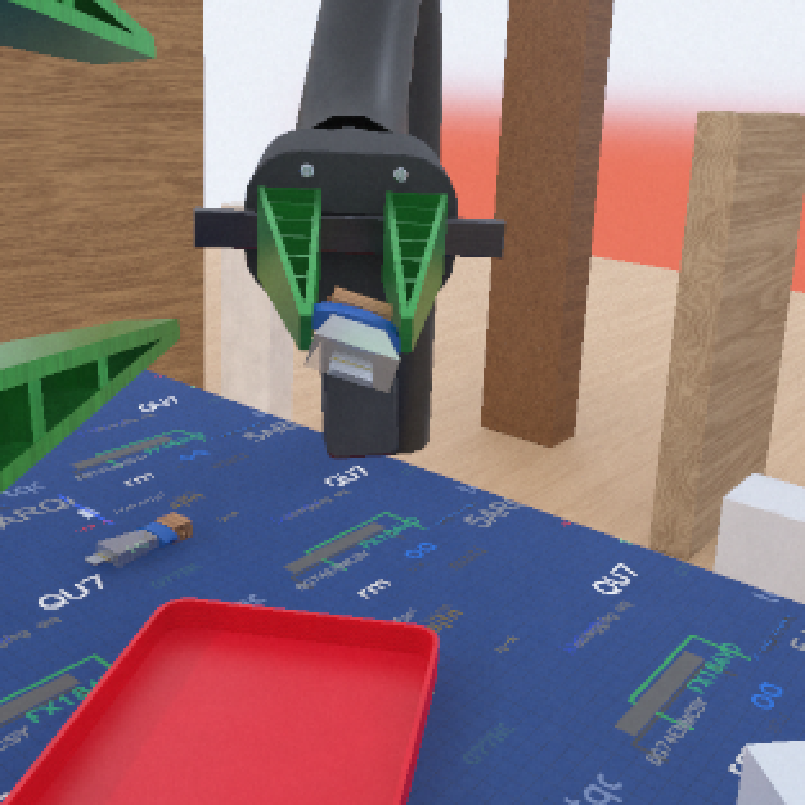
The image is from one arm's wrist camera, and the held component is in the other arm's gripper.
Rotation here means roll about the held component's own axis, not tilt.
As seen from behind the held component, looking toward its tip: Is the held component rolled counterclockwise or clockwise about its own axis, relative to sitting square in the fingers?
counterclockwise

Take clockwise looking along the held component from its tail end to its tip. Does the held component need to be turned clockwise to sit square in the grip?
yes
